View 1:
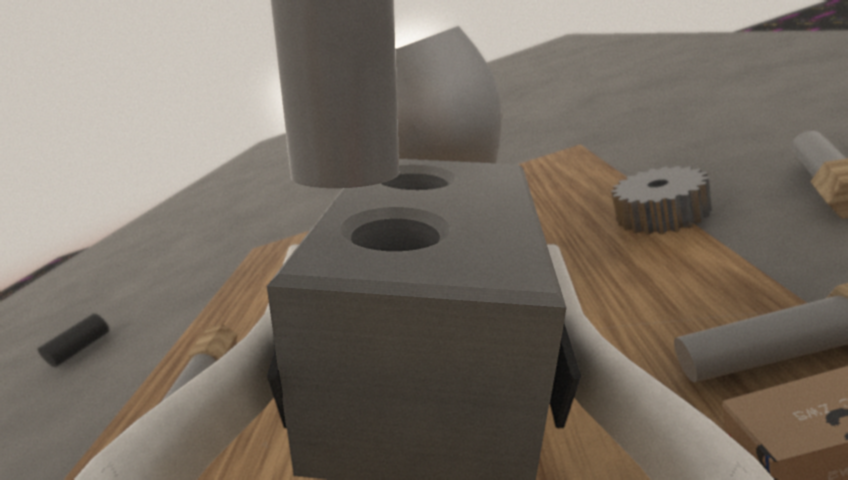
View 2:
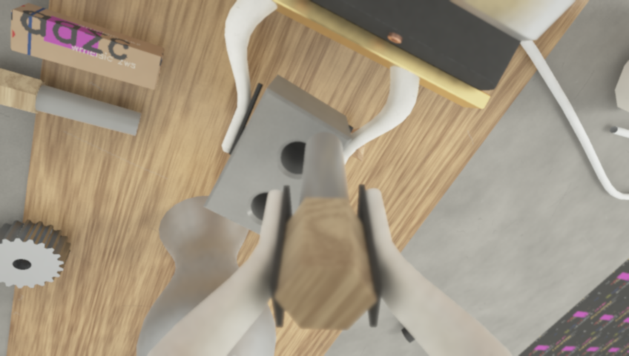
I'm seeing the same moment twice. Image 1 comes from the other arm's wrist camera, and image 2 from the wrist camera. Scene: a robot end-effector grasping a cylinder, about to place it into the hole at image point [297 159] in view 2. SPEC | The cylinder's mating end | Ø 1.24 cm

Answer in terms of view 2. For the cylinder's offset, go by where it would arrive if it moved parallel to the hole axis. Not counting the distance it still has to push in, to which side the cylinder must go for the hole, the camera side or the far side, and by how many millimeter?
To the far side, 8.9 mm.
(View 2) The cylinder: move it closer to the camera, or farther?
Farther
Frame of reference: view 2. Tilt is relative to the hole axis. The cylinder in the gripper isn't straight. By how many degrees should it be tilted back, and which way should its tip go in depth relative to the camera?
4°, tip away from the camera
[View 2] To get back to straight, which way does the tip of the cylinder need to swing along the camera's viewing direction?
Away from the camera
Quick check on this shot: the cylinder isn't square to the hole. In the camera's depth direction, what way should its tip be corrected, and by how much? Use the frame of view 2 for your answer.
Away from the camera, 4°
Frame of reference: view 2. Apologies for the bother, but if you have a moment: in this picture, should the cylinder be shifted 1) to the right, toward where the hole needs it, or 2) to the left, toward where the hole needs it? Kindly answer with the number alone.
2
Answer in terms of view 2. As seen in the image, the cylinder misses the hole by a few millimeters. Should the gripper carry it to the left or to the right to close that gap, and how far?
To the left, 8.8 mm
